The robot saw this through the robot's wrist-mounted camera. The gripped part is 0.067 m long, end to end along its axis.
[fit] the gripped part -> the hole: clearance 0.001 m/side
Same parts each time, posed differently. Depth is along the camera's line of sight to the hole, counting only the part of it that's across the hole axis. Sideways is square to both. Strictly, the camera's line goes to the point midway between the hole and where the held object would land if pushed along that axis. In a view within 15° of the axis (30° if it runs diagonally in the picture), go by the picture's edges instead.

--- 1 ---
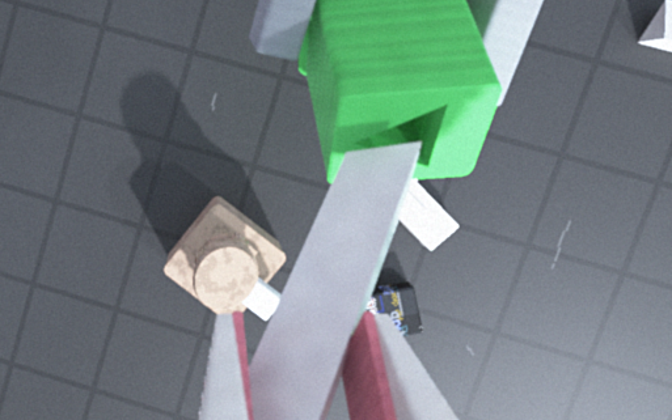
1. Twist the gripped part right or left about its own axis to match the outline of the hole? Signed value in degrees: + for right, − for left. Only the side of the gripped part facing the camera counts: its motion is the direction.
0

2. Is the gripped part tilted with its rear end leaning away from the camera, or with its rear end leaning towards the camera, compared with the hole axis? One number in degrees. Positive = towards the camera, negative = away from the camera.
+14
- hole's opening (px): [409, 139]
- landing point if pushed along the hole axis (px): [384, 141]

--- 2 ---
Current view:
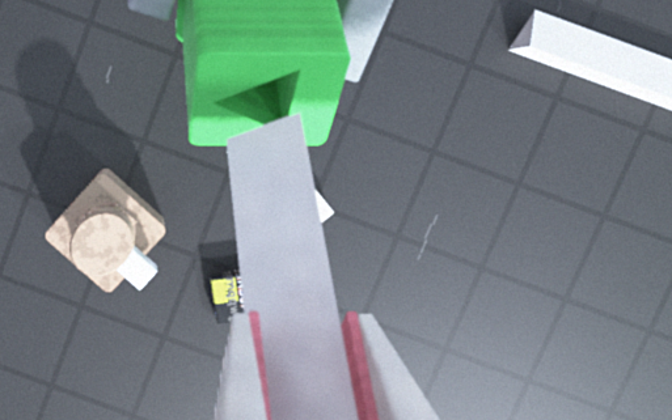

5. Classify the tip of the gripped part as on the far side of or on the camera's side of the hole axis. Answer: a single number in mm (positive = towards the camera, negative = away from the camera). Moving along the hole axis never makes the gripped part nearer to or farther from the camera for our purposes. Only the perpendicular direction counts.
0.0

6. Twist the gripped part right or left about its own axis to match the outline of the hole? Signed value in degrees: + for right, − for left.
0

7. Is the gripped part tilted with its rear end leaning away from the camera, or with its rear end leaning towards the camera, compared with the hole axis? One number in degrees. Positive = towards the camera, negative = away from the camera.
0
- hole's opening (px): [265, 103]
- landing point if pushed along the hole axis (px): [265, 103]

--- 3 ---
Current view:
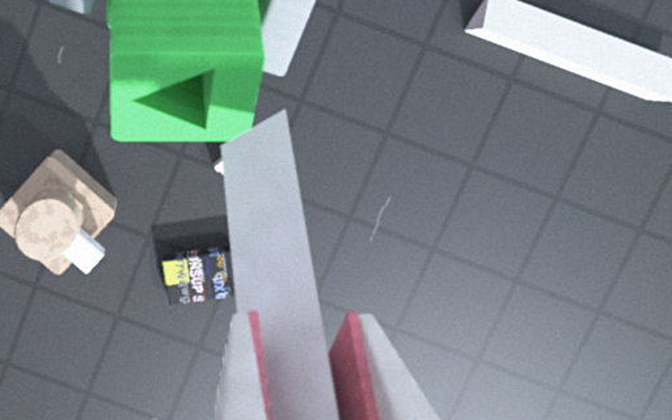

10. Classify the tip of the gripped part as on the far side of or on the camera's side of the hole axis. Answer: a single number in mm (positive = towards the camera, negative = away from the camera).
-3.3

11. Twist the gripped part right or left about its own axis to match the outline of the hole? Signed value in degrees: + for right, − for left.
+13

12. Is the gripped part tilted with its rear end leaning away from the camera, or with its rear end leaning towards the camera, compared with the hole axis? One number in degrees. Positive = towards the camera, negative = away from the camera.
+3
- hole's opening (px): [183, 100]
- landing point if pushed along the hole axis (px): [260, 103]

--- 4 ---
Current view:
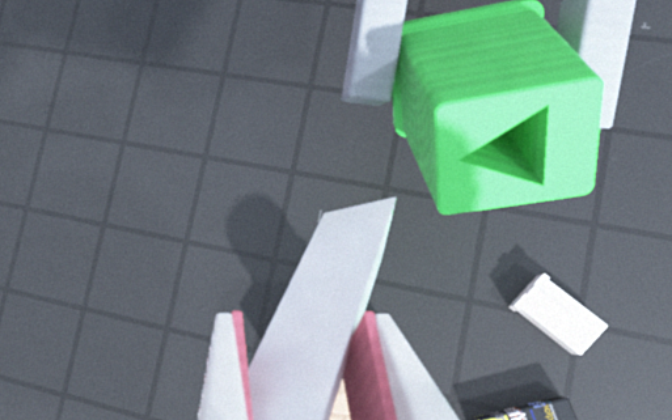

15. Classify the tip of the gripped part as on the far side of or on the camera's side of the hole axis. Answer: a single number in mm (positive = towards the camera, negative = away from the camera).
-0.6

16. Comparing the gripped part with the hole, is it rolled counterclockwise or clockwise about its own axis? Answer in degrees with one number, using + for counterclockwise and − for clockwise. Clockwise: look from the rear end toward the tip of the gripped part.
-15

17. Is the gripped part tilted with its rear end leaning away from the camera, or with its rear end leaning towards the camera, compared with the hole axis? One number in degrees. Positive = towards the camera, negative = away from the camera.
+16
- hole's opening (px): [516, 151]
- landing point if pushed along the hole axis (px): [363, 214]

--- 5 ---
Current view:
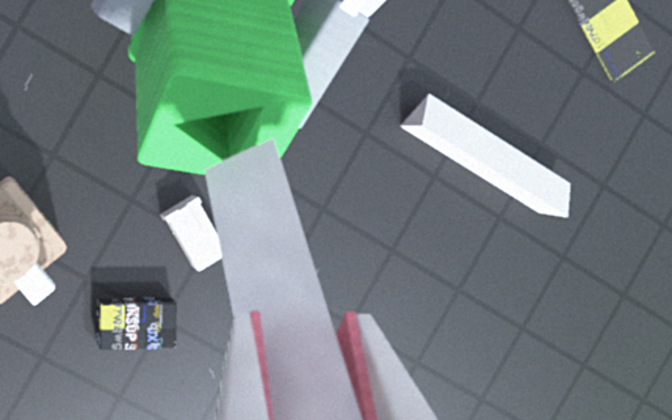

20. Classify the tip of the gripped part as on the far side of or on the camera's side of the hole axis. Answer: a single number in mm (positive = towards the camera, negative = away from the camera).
-3.8

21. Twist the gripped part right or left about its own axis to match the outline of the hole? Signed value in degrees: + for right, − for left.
+15

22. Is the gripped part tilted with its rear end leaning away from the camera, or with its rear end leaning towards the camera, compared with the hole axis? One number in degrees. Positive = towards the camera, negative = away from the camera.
+7
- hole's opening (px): [222, 133]
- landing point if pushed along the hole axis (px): [243, 142]

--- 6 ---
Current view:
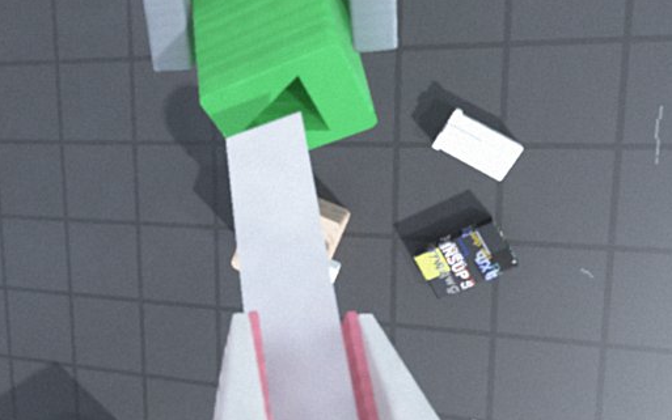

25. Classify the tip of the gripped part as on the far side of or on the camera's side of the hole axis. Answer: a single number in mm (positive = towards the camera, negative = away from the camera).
+4.4

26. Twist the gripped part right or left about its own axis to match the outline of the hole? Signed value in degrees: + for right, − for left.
-31

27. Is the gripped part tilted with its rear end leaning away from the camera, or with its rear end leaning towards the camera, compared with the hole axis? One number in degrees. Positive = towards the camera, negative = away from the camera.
0
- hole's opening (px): [289, 113]
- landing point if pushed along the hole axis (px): [265, 102]

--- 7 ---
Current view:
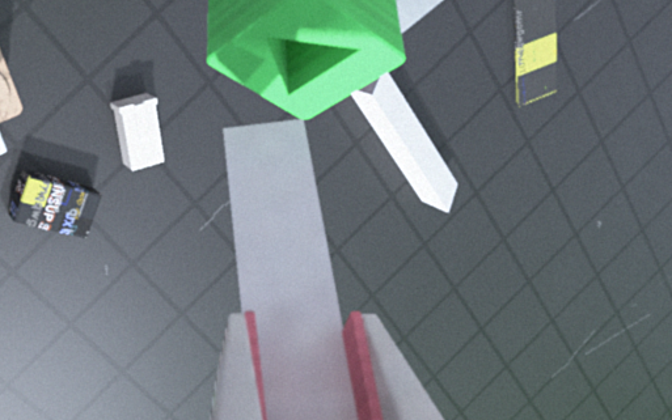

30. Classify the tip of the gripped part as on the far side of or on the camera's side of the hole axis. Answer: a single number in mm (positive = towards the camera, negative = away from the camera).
-6.3

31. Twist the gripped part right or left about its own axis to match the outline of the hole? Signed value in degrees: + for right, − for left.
+17

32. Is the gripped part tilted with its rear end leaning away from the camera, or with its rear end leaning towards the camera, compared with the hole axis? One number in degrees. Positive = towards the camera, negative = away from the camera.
+5
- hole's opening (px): [304, 61]
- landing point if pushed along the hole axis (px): [262, 85]

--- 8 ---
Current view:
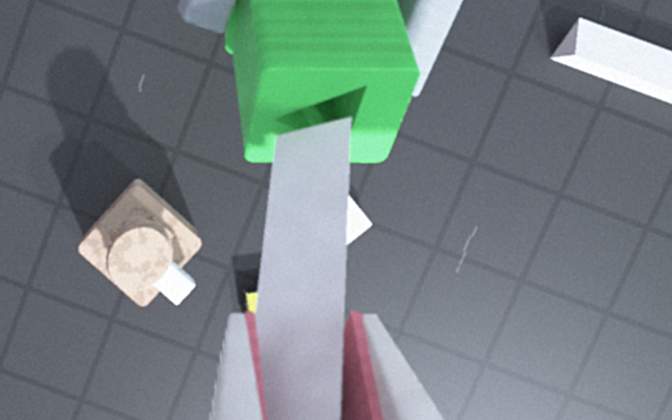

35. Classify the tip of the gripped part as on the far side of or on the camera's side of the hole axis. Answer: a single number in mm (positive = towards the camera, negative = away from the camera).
-1.2

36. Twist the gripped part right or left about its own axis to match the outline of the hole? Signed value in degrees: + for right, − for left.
+3
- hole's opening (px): [327, 119]
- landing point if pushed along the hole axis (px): [318, 125]
